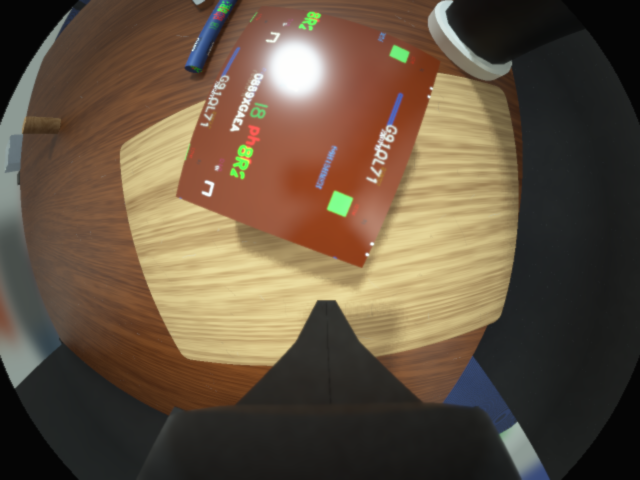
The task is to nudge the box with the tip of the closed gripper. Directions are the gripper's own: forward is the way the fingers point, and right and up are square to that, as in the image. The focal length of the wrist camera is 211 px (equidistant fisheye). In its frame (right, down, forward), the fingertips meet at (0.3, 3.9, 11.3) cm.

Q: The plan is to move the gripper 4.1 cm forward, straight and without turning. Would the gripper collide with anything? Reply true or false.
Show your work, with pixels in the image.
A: Path of the gripper's tip: (326, 310) to (325, 278)
Height above the table: 5.1 cm to 0.9 cm
Nothing is in the way.
Answer: false
